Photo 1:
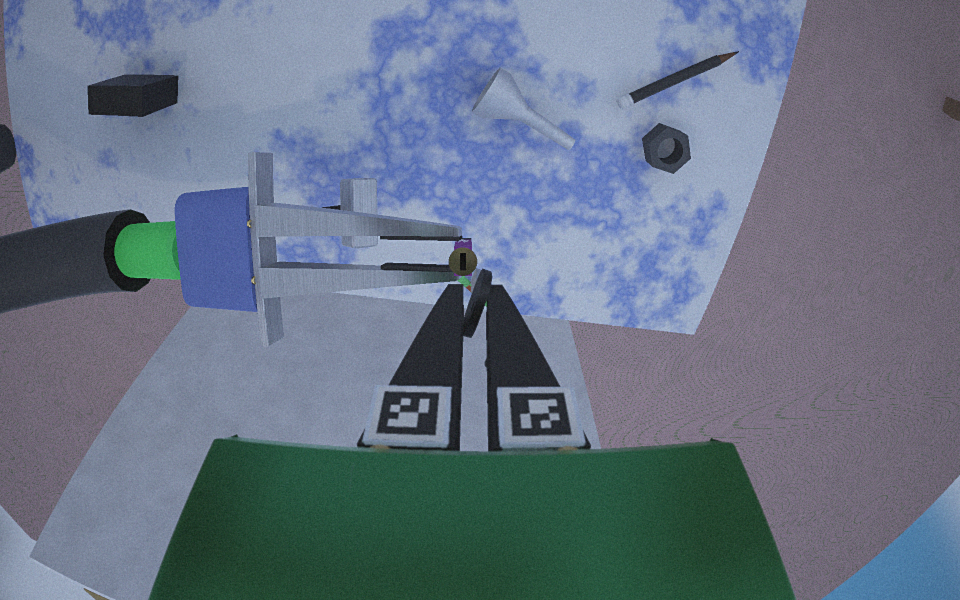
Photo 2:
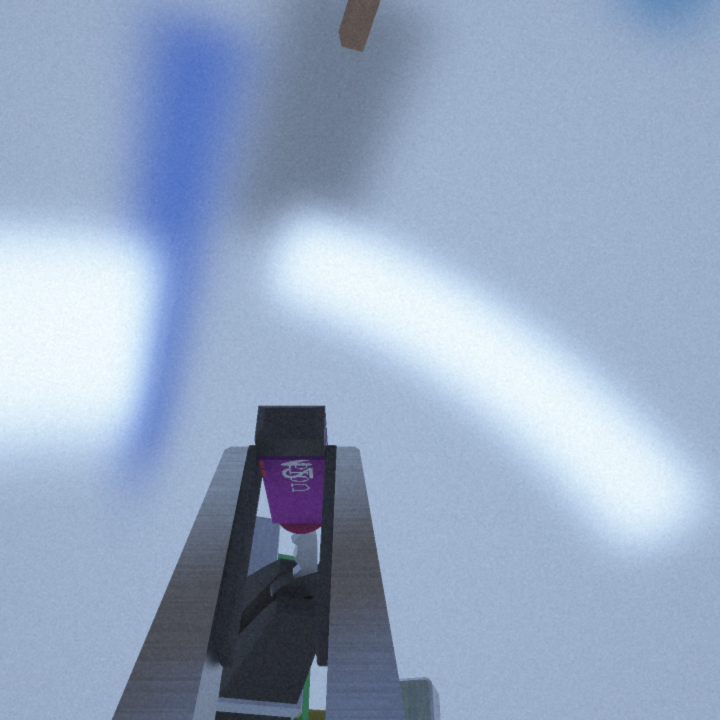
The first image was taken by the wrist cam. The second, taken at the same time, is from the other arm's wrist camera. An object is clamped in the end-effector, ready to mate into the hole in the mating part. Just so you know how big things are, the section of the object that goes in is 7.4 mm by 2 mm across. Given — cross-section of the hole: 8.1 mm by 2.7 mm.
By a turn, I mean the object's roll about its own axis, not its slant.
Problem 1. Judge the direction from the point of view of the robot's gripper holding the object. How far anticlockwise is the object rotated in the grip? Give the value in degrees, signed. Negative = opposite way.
-19
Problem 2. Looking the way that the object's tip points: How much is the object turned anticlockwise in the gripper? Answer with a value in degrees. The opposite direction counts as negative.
-19
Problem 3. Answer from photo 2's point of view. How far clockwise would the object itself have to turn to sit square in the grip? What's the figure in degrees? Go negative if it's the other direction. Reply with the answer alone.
+19
